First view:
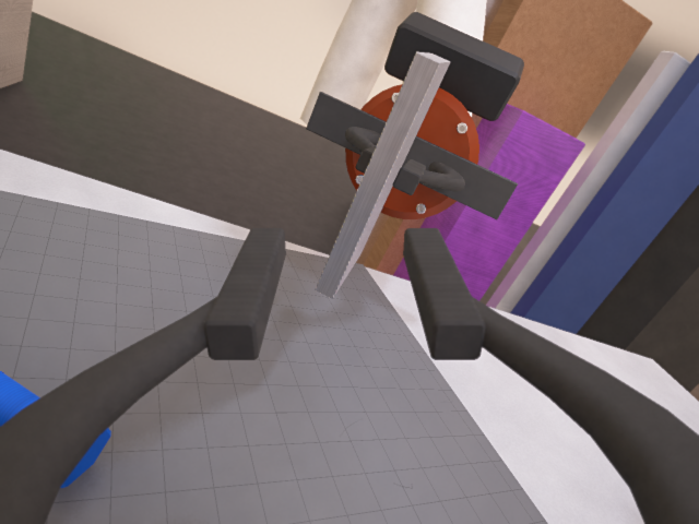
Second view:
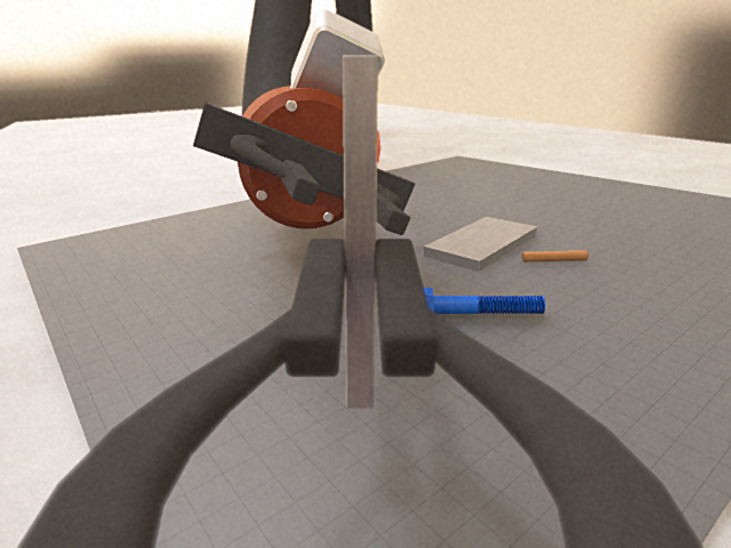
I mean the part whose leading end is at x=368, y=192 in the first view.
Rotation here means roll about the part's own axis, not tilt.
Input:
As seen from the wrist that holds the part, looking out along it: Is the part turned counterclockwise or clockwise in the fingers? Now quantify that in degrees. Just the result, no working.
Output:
0 degrees
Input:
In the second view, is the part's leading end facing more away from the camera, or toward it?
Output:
Away
